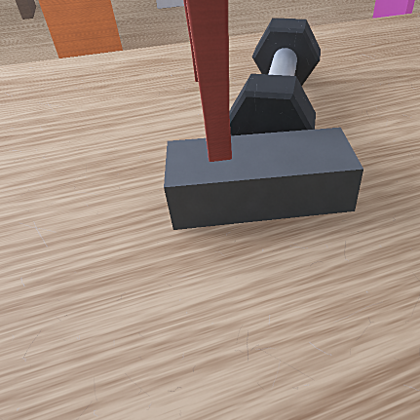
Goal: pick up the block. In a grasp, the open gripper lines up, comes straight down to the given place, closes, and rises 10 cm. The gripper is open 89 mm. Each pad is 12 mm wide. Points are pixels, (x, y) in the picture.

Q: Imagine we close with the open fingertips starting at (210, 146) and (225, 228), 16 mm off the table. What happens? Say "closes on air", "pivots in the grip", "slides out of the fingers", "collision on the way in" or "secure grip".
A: secure grip
